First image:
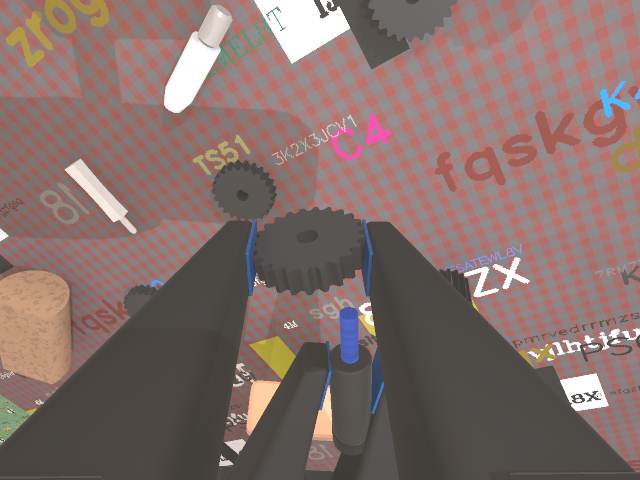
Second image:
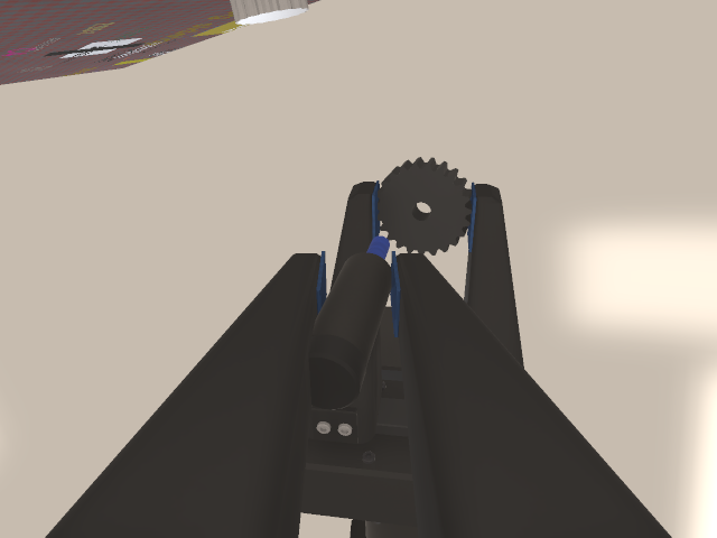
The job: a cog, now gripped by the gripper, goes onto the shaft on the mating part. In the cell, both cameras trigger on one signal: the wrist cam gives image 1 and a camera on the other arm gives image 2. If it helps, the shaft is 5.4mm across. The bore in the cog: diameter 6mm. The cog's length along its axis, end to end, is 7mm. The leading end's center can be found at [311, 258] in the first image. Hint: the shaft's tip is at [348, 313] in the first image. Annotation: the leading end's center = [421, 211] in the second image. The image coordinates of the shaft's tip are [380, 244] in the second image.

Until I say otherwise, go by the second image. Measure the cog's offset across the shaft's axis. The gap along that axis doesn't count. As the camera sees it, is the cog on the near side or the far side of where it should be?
the near side

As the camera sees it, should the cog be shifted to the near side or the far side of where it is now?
the far side

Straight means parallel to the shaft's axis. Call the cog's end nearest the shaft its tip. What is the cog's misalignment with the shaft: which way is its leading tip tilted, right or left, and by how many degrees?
Left, 6 degrees

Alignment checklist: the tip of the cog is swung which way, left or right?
left
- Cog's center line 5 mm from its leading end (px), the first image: [308, 242]
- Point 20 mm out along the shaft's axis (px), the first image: [347, 254]
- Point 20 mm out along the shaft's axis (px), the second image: [392, 216]
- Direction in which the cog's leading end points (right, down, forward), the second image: [-0.32, 0.45, -0.83]
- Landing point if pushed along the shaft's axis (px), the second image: [414, 236]
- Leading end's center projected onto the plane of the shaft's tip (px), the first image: [315, 307]
